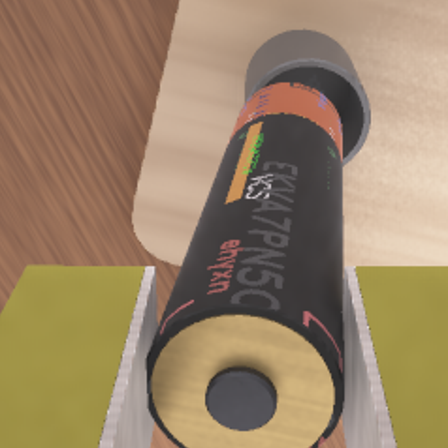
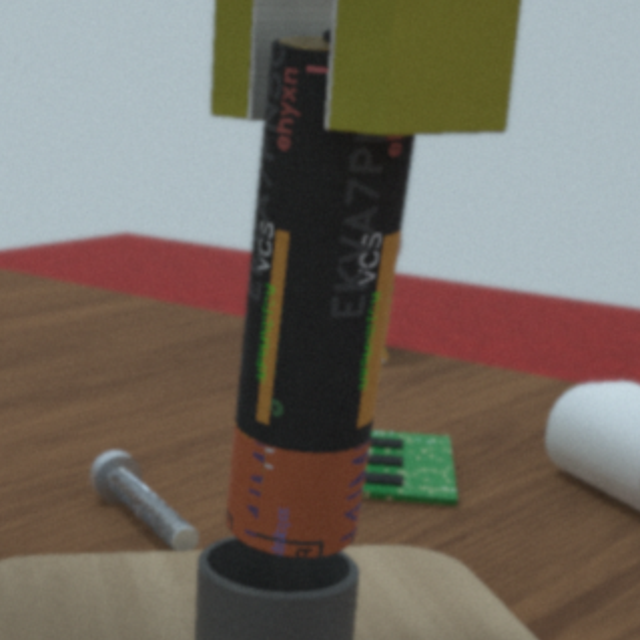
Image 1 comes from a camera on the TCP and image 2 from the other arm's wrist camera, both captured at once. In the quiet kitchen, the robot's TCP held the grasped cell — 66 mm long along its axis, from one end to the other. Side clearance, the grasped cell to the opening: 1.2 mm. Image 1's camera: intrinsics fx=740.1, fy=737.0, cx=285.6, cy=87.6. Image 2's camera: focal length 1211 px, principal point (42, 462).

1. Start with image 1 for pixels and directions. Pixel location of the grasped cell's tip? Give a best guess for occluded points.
(289, 132)
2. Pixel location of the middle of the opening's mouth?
(307, 120)
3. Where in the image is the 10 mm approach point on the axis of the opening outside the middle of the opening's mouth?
(311, 141)
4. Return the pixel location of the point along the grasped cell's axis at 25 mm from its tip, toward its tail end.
(277, 195)
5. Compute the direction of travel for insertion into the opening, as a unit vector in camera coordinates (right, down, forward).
[-0.04, -0.31, 0.95]
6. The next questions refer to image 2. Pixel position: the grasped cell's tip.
(290, 527)
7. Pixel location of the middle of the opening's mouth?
(277, 562)
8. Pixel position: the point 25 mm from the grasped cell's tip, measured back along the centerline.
(310, 360)
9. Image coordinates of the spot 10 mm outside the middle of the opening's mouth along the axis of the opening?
(281, 498)
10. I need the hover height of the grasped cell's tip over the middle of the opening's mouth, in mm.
7
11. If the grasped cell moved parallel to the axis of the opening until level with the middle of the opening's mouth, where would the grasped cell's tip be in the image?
(287, 572)
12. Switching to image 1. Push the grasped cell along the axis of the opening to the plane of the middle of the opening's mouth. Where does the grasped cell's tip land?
(287, 117)
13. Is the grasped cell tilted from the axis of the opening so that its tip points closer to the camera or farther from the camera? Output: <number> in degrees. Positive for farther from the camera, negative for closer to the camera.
1.3
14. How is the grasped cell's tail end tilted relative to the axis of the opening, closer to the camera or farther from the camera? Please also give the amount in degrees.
1.3 degrees closer
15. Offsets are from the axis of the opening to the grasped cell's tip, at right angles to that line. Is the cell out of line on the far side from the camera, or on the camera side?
On the camera side, 1 mm.
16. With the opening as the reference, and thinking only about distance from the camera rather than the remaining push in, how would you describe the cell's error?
Closer to the camera than the target
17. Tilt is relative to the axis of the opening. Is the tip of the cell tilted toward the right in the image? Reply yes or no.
yes
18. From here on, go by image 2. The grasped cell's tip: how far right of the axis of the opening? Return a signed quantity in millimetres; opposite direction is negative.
1
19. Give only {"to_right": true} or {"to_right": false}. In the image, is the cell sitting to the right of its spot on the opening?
{"to_right": true}
